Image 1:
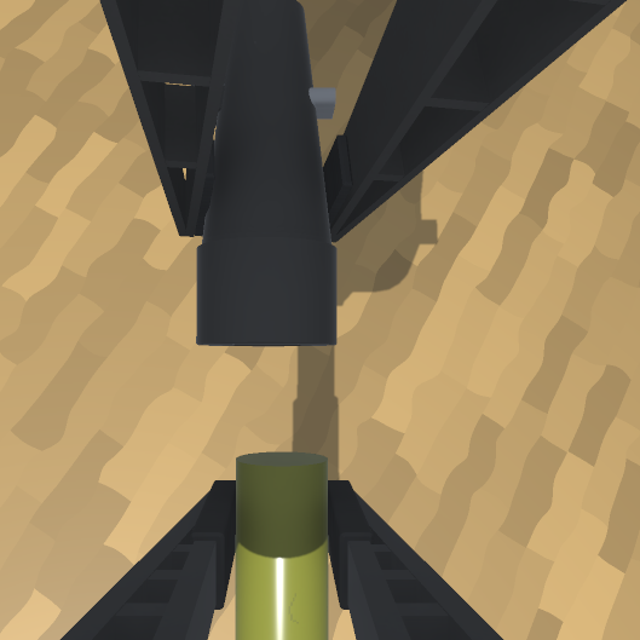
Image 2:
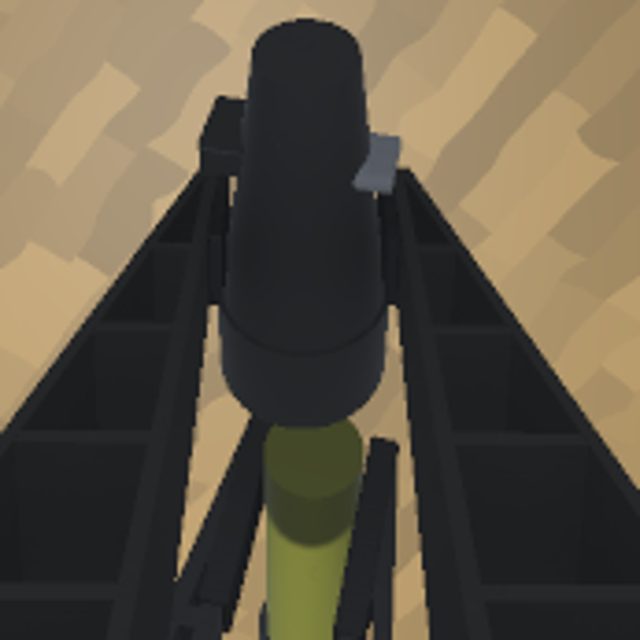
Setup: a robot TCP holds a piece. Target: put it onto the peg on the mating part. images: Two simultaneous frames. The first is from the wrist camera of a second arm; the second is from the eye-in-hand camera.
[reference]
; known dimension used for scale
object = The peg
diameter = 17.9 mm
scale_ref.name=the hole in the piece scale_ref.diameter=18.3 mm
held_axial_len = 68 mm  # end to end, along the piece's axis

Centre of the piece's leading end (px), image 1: (266, 345)
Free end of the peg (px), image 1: (281, 458)
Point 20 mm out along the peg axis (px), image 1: (281, 355)
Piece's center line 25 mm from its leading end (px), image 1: (267, 222)
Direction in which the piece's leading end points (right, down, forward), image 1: [0.00, 1.00, -0.05]
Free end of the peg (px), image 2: (314, 450)
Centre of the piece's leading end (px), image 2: (303, 355)
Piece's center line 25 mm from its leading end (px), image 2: (304, 259)
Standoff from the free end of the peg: 22.1 mm
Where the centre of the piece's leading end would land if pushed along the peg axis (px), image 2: (302, 430)
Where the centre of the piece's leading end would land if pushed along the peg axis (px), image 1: (266, 455)
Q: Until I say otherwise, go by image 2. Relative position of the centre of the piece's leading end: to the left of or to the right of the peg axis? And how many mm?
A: 2.3 mm left
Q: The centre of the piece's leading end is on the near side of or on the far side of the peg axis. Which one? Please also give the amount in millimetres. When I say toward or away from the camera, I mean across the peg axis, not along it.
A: 3.8 mm to the far side
